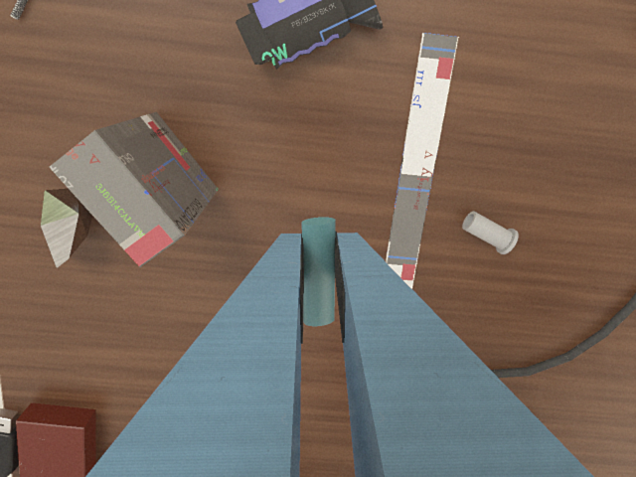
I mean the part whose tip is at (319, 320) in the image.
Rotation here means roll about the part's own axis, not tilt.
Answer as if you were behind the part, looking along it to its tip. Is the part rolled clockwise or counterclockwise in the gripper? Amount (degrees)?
counterclockwise, 14.4°
